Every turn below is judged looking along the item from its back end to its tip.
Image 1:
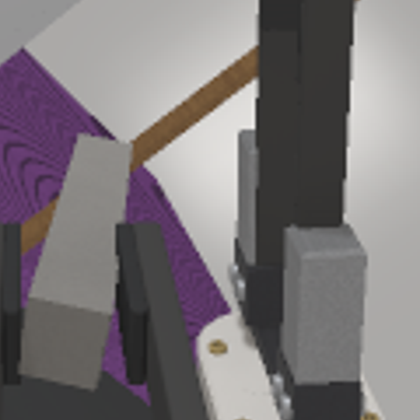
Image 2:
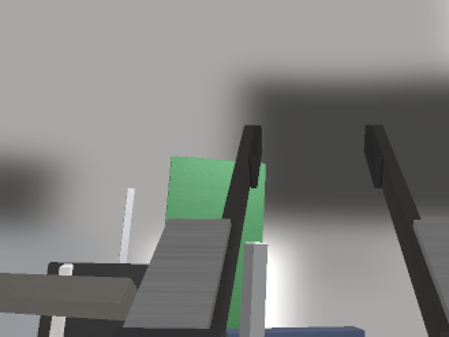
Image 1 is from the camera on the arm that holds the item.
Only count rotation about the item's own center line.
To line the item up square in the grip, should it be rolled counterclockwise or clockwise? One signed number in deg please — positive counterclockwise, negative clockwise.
11
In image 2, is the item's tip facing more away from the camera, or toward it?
Toward
